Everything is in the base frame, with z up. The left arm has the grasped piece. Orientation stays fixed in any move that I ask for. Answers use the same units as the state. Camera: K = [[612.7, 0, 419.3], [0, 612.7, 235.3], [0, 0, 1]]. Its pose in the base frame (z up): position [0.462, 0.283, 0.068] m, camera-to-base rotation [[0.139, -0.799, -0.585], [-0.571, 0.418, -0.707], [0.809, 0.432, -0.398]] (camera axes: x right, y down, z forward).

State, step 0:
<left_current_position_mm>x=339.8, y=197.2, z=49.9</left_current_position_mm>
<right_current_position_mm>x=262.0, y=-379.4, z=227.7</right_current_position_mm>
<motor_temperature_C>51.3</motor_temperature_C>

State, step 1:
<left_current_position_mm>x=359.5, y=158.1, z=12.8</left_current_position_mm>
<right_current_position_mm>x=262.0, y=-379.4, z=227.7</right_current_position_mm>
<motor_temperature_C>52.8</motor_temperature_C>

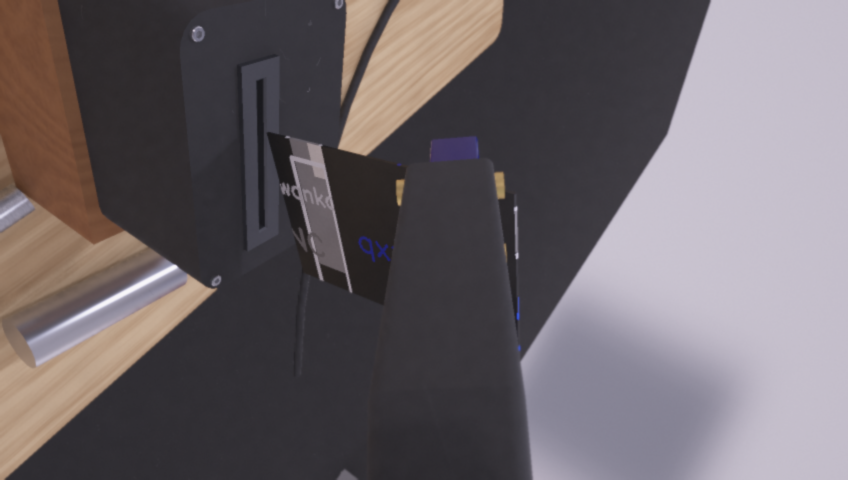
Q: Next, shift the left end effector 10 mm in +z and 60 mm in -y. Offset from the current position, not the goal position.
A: x=0.0, y=-60.0, z=10.0
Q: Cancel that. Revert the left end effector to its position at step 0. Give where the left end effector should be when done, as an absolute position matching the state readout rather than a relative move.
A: x=339.8, y=197.2, z=49.9
